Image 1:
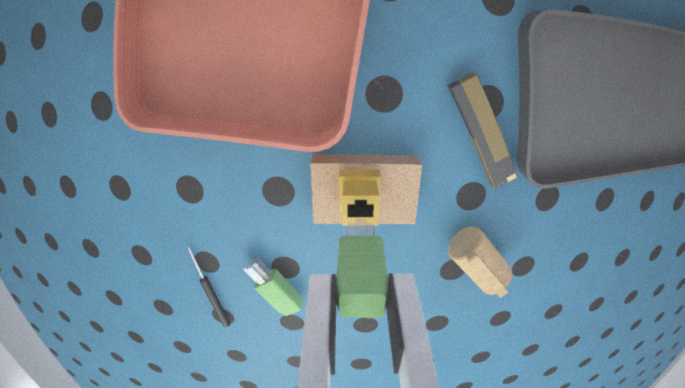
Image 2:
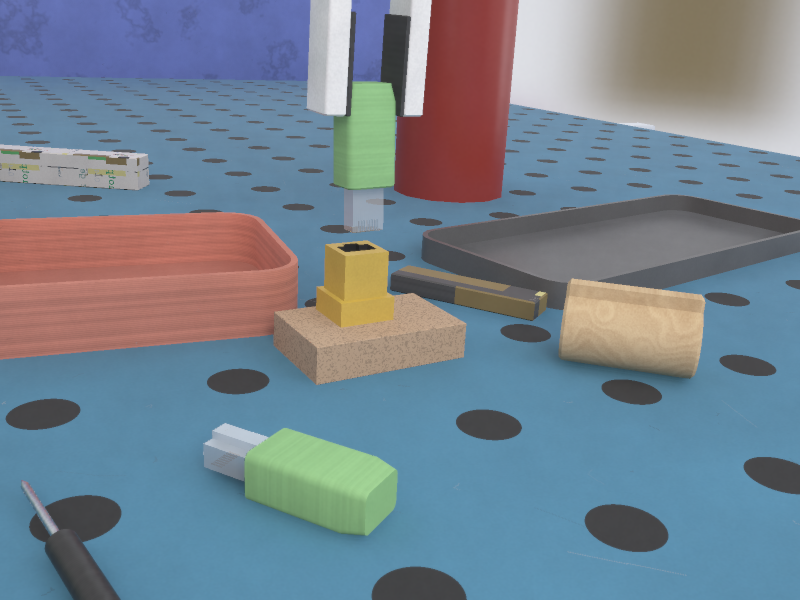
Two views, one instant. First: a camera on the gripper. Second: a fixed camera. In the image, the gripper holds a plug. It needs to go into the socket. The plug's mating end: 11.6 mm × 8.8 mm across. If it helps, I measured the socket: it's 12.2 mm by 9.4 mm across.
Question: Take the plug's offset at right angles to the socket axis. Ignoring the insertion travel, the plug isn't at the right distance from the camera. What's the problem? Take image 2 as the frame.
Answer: It's too close to the camera.
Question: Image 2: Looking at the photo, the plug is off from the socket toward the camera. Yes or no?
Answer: Yes
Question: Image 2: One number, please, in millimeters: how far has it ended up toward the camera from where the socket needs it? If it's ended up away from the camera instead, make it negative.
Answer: +4.4 mm
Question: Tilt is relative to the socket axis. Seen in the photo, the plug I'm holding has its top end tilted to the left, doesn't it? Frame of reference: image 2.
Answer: Yes
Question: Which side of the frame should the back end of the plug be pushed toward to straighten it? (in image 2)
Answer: Right
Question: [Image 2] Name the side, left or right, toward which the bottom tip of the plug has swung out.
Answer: right
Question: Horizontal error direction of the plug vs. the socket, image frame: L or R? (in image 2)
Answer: R
